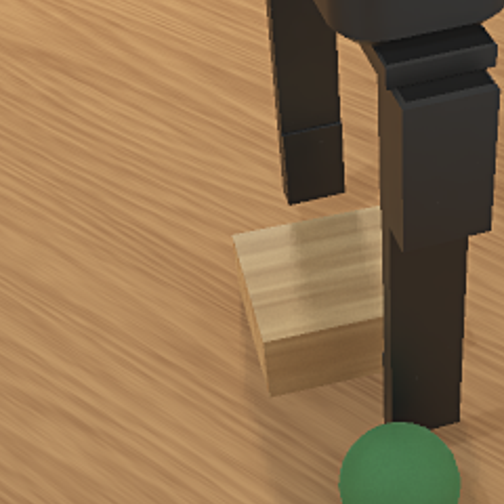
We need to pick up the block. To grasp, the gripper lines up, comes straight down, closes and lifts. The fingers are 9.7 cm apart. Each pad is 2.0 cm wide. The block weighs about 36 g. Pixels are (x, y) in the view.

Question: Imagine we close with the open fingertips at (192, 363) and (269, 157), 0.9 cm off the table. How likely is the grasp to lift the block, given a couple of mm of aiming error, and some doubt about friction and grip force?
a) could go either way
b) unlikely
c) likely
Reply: b
